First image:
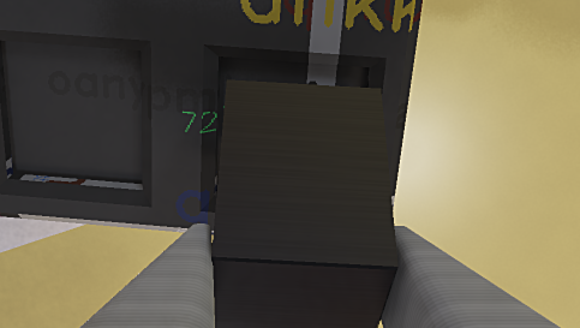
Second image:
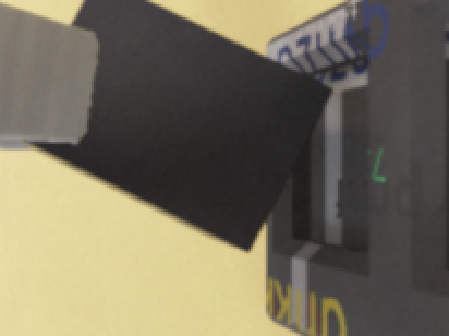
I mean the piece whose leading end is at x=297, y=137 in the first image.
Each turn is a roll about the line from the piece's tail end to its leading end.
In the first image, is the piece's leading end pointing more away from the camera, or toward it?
Away
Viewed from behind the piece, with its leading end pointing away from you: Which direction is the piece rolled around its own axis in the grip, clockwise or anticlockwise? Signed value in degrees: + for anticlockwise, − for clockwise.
2
